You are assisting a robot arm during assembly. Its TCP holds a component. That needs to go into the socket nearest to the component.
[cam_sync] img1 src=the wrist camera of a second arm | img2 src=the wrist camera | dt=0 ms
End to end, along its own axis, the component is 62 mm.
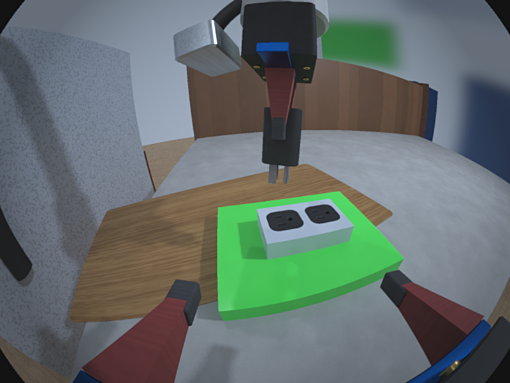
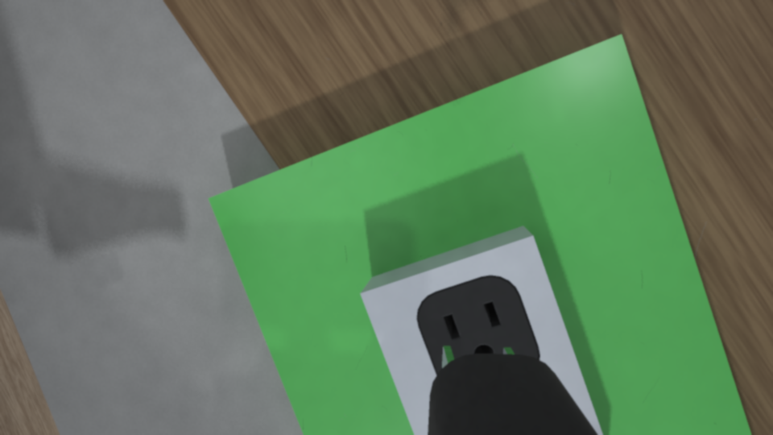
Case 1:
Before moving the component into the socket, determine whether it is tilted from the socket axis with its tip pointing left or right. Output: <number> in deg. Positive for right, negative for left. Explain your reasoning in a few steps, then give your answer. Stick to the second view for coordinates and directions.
Tip at (474, 382)
10 mm back along its center line: (483, 408)
If it were straight, that would be at (475, 405)
The difference has a component of 7.4 px right
At about 5.25 px/mm, that's 7.4 / 5.25 = 1.4 mm
Its rear end leans asin(1.4 / 10) = 8° that way, so its tip points left
=> -8

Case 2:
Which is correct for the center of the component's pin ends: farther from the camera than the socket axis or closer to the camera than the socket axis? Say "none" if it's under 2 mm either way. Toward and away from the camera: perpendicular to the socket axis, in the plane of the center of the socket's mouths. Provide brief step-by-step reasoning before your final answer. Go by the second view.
The second view: tip at (474, 382), socket at (477, 336)
The first view: tip at (278, 181), socket at (284, 219)
Let g be the gap along the axis, d the offset away from the second view's camera, and s the offset to the right in the second view
s ≈ -2.0 mm
In the second view it looks 9.3 mm out along the axis: 0.36 g + 0.93 d + 0.02 s = 9.3
In the first view it looks 32.2 mm out along the axis: 0.8 g + 0.04 d + 0.6 s = 32.2
Solving: g = 42.1 mm, d = -6.2 mm
=> closer

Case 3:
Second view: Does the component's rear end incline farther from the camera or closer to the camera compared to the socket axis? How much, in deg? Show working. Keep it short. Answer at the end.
If it were straight, the component would be seen about 26° from end-on
It's seen about 31° from end-on
Its rear end leans 31 - 26 = 5° farther from the camera, so its tip points closer to the camera
=> 5° farther

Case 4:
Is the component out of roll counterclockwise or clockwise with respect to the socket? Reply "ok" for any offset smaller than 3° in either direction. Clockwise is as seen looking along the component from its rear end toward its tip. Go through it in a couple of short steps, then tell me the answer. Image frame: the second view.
Across its tip, its midline runs from (440, 381) to (507, 382)
Matched to the socket, that would run from (442, 393) to (505, 371)
So it's rolled about 23° clockwise
=> clockwise
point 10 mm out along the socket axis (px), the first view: (284, 211)
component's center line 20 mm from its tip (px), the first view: (280, 159)
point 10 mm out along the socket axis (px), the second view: (479, 349)
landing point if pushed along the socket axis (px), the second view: (469, 317)
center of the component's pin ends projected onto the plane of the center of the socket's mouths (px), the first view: (278, 220)

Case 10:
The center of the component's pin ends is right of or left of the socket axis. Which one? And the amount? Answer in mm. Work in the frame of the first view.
6.0 mm left

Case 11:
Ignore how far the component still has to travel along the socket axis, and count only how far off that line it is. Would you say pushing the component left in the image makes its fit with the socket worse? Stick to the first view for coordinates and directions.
Yes

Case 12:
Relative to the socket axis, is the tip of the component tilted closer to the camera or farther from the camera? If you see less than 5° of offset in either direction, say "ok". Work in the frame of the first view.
closer

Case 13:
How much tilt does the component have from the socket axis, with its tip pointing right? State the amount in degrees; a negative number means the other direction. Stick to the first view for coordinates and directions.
-4

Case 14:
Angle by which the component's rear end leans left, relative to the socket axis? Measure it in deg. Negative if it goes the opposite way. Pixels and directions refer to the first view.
-4
